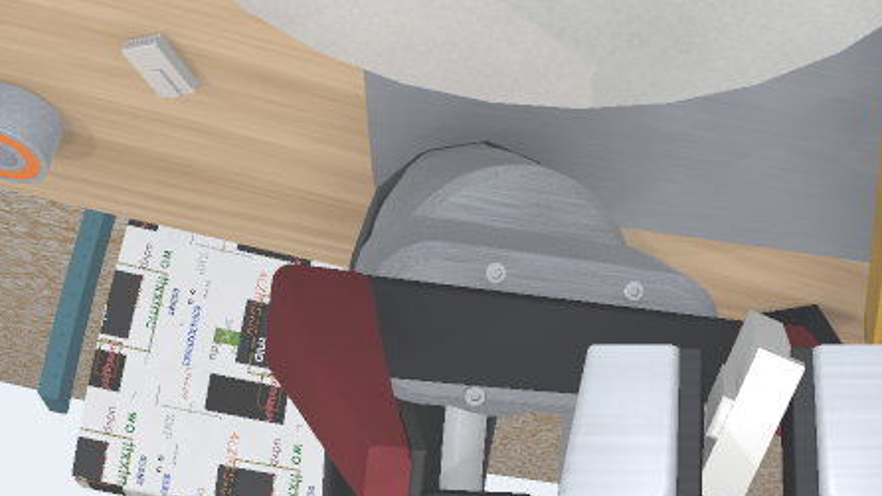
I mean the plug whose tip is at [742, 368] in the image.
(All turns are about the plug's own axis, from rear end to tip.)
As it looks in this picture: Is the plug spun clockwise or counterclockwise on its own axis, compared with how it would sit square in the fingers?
Clockwise
